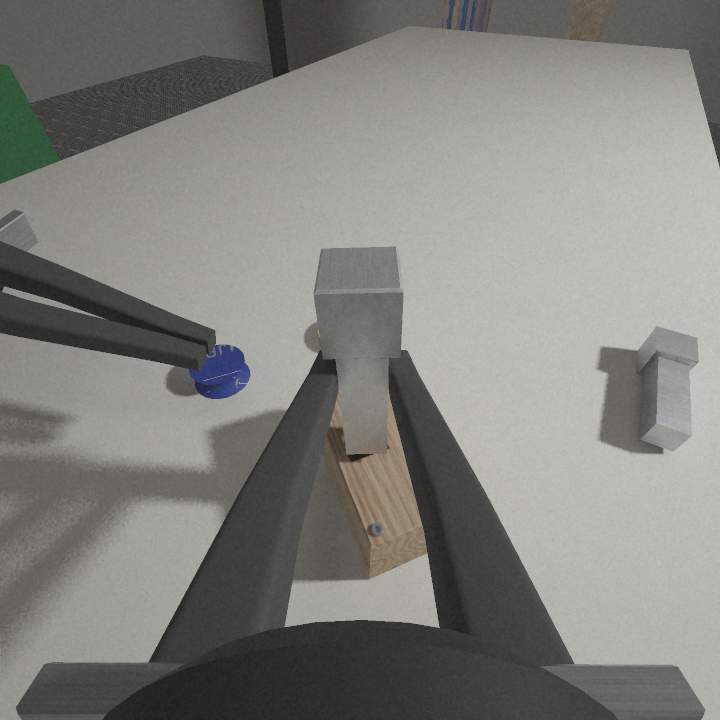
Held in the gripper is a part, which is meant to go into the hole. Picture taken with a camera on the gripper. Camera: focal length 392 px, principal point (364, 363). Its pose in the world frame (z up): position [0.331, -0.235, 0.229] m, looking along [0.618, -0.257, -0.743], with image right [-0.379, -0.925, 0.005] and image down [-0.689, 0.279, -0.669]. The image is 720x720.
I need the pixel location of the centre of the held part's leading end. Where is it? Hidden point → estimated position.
(366, 437)
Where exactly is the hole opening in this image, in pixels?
(362, 438)
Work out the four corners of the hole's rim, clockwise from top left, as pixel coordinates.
(338, 429), (372, 417), (388, 448), (351, 461)
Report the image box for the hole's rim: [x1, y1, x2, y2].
[338, 417, 388, 461]
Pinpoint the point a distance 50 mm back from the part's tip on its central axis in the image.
(363, 365)
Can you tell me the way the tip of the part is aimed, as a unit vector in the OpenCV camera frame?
[0.03, 0.71, 0.70]
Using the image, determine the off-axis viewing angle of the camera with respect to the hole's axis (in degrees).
31°
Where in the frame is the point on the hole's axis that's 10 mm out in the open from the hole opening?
(362, 428)
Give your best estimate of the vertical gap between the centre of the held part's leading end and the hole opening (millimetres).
8 mm
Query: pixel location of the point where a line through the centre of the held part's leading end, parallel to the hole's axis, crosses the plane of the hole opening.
(366, 445)
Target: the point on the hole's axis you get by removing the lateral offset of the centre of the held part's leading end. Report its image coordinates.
(362, 430)
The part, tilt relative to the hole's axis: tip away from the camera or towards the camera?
Towards
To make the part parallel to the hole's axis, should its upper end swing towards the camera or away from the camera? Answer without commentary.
Towards
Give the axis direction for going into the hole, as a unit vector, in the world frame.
[0.00, 0.00, -1.00]
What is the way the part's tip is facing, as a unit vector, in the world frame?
[-0.07, -0.01, -1.00]
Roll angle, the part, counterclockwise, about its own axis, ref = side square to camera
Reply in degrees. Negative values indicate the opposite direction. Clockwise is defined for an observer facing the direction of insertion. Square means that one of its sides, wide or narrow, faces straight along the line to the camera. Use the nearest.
-2
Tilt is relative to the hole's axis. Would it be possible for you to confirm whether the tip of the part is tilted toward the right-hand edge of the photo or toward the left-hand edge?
It is tilted toward the right-hand edge.
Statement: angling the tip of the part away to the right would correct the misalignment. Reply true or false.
false
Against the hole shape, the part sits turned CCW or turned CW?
CW
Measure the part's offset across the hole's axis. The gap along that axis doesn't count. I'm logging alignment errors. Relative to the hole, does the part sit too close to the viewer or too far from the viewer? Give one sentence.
It sits too close to the viewer.
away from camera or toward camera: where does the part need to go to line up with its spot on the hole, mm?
away from camera, 4 mm
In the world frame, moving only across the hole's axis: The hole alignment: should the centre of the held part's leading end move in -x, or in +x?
+x
